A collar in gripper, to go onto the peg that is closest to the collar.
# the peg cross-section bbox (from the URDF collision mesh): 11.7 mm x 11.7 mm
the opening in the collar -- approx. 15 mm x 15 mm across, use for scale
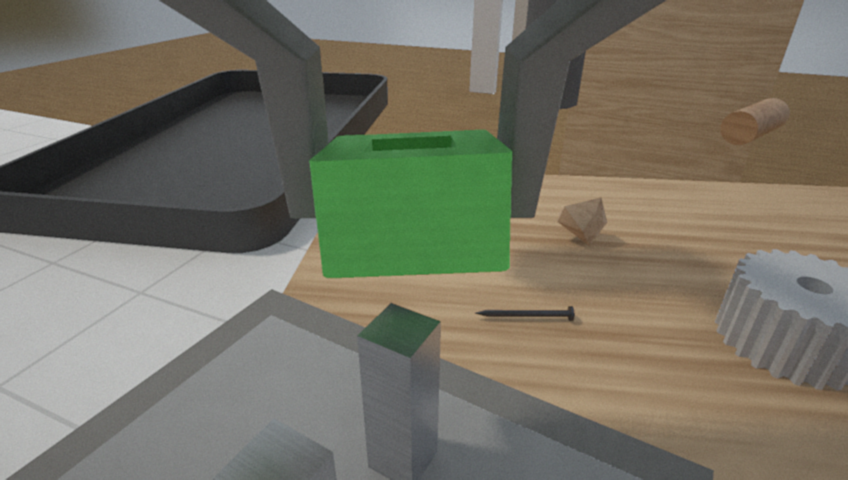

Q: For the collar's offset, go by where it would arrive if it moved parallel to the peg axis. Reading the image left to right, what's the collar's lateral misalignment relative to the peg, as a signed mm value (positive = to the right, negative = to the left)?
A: +3 mm

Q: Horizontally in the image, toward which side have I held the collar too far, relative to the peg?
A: The right.

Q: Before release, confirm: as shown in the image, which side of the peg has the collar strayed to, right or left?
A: Right

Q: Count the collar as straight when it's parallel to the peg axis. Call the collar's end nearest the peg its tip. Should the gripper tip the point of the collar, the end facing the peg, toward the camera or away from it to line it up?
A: Away from it

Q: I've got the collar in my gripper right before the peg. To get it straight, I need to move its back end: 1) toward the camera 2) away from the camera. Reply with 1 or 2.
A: 1

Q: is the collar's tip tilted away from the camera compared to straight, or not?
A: no

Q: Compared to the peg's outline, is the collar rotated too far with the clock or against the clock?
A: against

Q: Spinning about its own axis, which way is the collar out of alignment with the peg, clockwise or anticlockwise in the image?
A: It's out anticlockwise.

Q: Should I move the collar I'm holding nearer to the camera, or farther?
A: I should move it nearer.

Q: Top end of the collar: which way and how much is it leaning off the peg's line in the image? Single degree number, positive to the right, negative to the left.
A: -2.0°

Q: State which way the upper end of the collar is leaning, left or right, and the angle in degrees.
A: Left, 2.0 degrees

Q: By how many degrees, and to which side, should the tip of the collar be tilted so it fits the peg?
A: 2.0° to the left
